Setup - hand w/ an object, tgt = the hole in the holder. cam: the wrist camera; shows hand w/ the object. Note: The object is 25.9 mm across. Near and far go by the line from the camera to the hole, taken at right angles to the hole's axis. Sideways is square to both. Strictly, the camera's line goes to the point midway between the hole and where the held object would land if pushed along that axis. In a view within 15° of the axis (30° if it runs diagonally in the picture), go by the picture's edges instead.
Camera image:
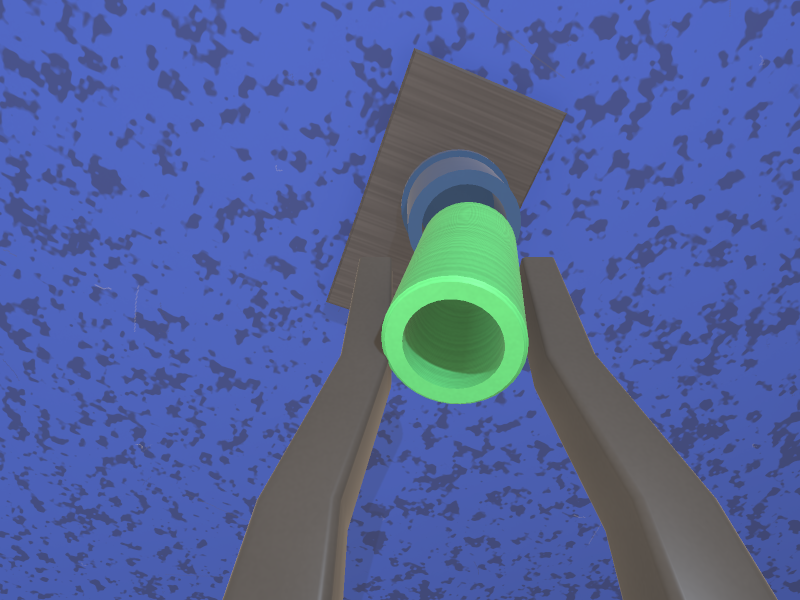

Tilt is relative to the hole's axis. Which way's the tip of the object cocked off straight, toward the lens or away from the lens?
Away
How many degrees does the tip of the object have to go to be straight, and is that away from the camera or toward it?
4°, toward the camera
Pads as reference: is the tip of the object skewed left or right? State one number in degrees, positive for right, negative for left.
10
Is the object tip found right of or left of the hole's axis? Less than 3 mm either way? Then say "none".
none
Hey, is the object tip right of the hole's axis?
No
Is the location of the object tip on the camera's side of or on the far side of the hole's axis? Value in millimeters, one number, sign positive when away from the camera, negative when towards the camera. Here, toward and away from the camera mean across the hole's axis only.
0.1
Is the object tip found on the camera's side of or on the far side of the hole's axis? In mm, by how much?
Far side, 0.1 mm
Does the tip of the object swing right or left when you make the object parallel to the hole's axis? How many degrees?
Left, 9°
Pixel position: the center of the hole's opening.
(464, 227)
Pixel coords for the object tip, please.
(467, 249)
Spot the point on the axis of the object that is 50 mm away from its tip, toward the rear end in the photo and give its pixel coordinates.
(454, 336)
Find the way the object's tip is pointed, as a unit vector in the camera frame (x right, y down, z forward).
[0.17, -0.41, 0.89]
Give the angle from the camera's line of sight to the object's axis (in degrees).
19°
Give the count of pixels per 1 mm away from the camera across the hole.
3.1
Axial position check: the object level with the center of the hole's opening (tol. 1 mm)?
No
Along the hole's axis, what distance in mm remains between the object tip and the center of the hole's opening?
18.5 mm
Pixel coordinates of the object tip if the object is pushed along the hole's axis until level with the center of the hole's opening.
(460, 229)
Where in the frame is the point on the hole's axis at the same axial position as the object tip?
(472, 246)
